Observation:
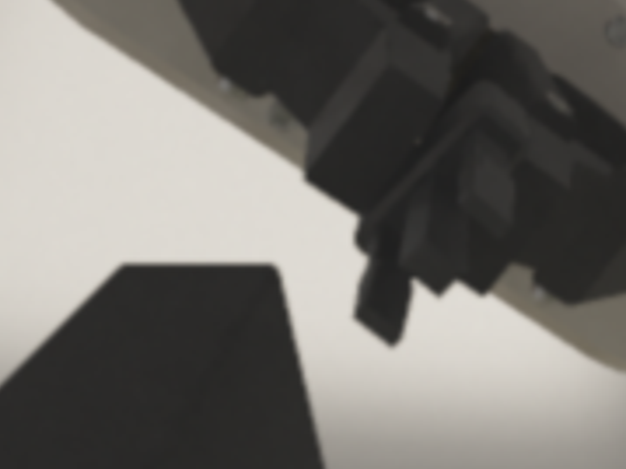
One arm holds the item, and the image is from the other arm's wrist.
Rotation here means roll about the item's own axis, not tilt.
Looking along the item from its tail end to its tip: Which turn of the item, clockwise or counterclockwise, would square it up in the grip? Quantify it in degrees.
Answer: 6° clockwise

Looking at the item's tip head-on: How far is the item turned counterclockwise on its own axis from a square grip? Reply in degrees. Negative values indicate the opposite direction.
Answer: -6

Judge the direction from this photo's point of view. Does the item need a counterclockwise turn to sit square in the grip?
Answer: yes

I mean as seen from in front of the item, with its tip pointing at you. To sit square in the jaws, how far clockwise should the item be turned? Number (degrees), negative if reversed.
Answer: -6
